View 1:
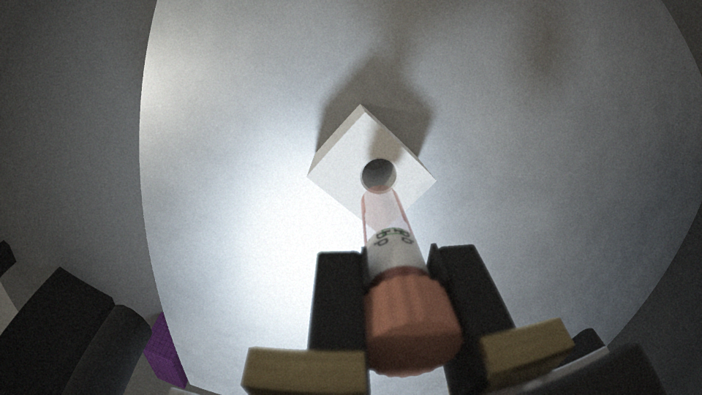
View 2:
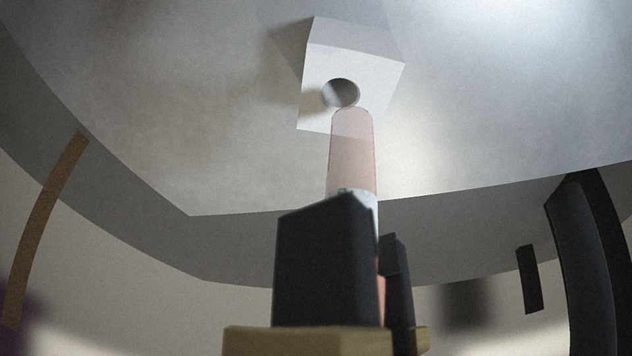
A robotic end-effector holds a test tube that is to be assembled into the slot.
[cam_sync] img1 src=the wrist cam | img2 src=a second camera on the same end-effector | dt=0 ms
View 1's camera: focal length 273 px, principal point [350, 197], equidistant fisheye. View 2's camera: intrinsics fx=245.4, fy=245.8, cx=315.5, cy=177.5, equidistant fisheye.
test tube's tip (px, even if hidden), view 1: [379, 202]
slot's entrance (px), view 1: [379, 176]
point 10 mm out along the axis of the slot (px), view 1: [382, 183]
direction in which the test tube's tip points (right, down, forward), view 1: [0.00, -0.39, 0.92]
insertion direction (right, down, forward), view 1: [-0.02, -0.43, 0.90]
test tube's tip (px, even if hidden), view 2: [352, 120]
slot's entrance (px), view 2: [339, 94]
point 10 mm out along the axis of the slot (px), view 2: [339, 106]
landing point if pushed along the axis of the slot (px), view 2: [350, 93]
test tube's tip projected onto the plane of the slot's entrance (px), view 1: [375, 185]
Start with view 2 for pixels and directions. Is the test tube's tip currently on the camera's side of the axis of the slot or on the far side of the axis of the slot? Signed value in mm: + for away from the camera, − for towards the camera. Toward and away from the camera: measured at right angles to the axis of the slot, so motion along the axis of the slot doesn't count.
-0.7
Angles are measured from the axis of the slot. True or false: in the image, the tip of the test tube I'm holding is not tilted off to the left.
True
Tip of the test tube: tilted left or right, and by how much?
Right by 2°
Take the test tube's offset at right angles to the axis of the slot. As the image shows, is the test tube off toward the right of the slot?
Yes
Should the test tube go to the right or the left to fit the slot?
It should go to the left.
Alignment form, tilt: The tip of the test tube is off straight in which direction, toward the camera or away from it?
The tip is off straight by 2° toward the camera.
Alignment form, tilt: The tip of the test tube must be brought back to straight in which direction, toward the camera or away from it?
The tip must be brought back 2° away from the camera.
